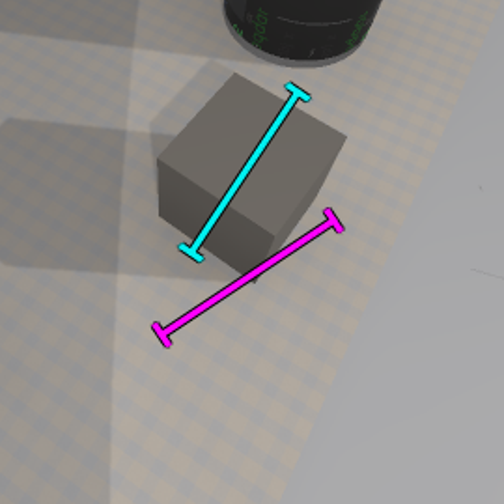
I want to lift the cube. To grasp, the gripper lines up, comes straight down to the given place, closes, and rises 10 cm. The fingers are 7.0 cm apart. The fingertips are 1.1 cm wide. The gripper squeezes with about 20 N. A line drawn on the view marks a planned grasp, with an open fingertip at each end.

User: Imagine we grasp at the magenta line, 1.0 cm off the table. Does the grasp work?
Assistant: No
